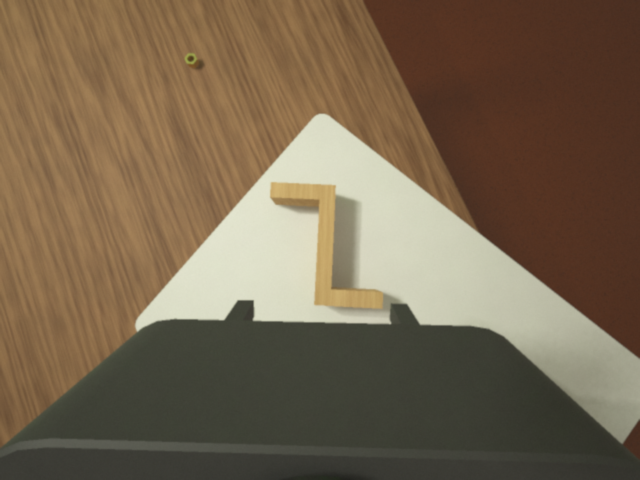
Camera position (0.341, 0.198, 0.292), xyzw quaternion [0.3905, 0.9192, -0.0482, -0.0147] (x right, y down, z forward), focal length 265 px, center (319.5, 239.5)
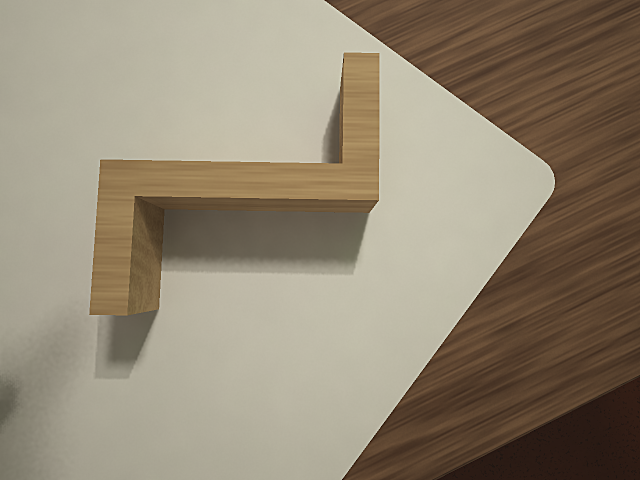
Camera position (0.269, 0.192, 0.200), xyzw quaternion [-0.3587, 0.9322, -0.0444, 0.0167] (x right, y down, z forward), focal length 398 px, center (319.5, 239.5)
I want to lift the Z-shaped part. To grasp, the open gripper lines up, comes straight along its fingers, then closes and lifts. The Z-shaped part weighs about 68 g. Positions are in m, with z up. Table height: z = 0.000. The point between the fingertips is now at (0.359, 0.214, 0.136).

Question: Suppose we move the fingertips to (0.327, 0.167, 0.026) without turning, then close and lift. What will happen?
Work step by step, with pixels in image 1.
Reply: Open fingertips: (271, 234) and (348, 235)
Their height above the table: 0.026 m
Way in: clear.
The fingers overlap it by 0.009 m from their tips.
Width at the pads: 0.015 m
Once gripped, the pads press on it head-on.
Weight: about 68 g
Center of mass: (325, 245)
The pads can hold that.
Answer: It's held firmly, and lifts cleanly.
